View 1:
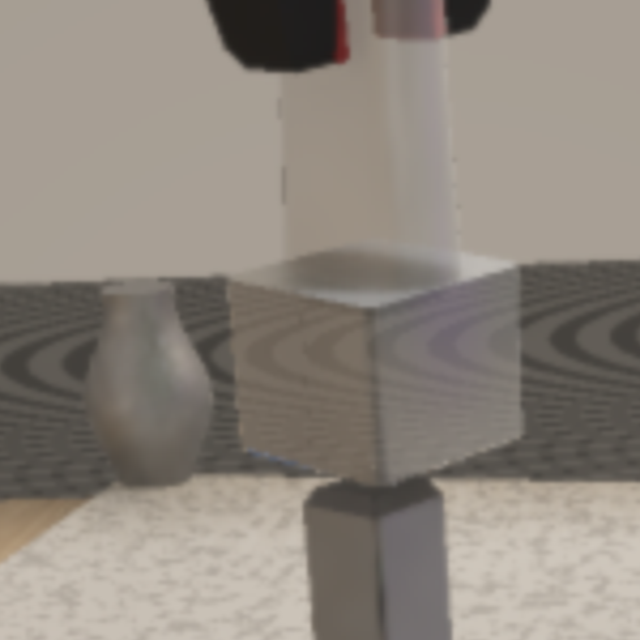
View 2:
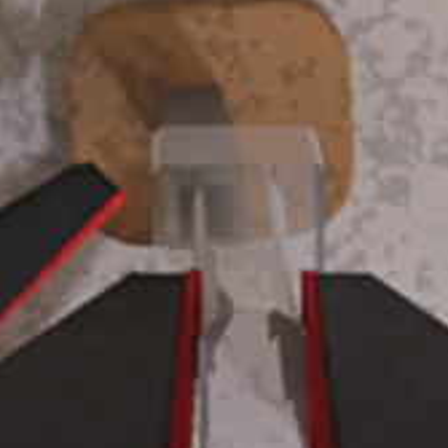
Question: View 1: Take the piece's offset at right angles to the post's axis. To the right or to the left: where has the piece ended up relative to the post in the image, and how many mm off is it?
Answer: To the right, 1 mm
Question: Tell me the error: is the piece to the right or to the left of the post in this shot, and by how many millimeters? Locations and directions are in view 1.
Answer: To the right, 1 millimeter
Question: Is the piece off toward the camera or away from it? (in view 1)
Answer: away
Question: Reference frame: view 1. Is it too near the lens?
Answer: No
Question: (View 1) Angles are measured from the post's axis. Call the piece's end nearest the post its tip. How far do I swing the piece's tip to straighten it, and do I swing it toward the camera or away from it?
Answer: 3°, toward the camera
